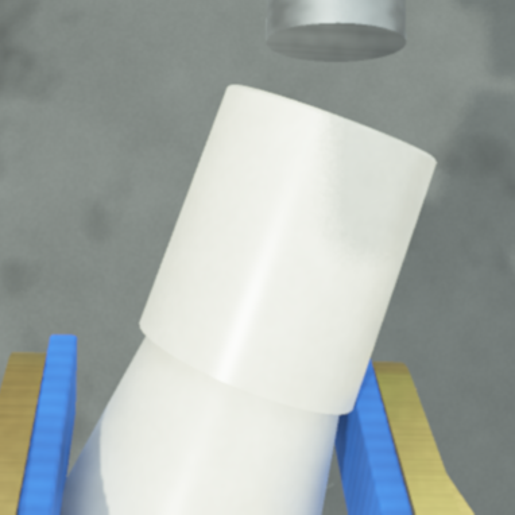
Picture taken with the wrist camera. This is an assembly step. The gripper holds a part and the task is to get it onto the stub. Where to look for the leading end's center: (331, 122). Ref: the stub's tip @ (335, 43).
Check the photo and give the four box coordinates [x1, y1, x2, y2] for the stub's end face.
[266, 22, 405, 61]
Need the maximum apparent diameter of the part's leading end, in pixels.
220 px
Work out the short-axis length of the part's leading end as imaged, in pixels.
16 px
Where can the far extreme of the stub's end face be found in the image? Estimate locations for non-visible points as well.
(335, 62)
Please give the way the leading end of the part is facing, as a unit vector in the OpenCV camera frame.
[0.35, -0.93, 0.12]
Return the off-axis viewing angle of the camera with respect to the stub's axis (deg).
74°
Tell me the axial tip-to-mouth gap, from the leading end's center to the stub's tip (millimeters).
7 mm
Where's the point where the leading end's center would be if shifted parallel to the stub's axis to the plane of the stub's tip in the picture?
(331, 48)
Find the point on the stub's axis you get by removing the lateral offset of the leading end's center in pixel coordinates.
(335, 118)
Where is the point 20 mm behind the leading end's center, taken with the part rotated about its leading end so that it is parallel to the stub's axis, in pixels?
(331, 356)
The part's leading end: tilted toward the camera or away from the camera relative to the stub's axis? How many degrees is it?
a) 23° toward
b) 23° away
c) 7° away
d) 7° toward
d
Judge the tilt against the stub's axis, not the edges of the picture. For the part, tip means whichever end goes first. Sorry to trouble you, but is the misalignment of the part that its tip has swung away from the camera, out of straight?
No
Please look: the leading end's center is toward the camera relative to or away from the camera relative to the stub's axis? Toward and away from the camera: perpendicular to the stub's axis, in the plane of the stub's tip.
Away
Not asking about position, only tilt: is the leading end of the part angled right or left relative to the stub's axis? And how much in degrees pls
Right, 20°
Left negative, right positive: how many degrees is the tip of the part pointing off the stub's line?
20°
